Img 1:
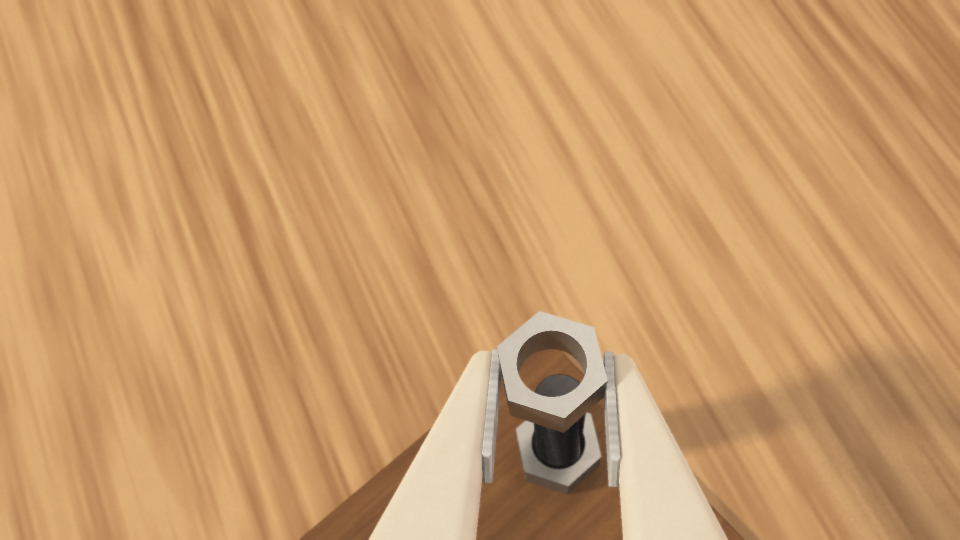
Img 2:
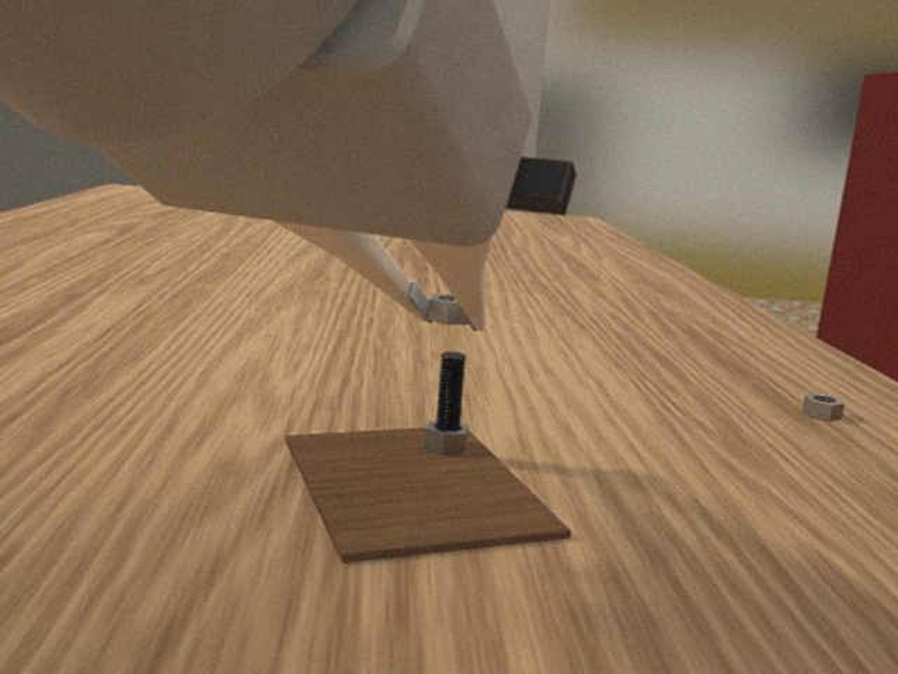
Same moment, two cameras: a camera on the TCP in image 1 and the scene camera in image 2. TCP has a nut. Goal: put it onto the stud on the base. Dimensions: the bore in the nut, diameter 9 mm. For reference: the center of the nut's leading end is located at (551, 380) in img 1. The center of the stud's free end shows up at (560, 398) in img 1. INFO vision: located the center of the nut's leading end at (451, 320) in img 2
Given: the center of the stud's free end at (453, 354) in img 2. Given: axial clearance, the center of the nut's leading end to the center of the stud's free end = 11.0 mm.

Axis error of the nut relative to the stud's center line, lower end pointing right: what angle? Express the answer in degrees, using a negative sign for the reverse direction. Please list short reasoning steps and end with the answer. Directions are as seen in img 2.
Lower end at (451, 320)
10 mm back along its center line: (453, 288)
If it were straight, that would be at (453, 288)
The difference has a component of 0.0 px left
At about 3.31 px/mm, that's 0.0 / 3.31 = 0.0 mm
Its tail end leans asin(0.0 / 10) = 0° that way
Final answer: 0
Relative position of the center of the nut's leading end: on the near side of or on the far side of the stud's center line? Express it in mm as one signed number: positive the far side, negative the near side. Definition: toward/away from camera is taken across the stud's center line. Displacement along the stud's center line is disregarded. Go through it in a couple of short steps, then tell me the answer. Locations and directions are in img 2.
Img 2: lower end at (451, 320), stud at (453, 354)
Img 1: lower end at (551, 380), stud at (560, 398)
Let g be the gap along the axis, d the offset away from img 2's camera, and s the offset to the right in img 2
s ≈ -1.6 mm
In img 2 it looks 10.4 mm out along the axis: 0.96 g + 0.27 d = 10.4
In img 1 it looks 2.3 mm out along the axis: 0.31 g + 0.87 d + 0.38 s = 2.3
Solving: g = 11.0 mm, d = -0.6 mm
Final answer: -0.6
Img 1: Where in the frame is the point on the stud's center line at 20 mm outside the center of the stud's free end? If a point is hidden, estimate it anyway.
(562, 349)
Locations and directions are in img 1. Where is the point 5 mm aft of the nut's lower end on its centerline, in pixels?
(551, 368)
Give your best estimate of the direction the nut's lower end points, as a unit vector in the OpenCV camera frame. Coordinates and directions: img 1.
[0.06, 0.42, 0.90]
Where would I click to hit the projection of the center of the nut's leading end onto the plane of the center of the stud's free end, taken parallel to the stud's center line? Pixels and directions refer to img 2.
(448, 354)
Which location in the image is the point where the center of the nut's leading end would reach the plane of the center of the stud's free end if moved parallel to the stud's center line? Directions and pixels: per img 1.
(551, 405)
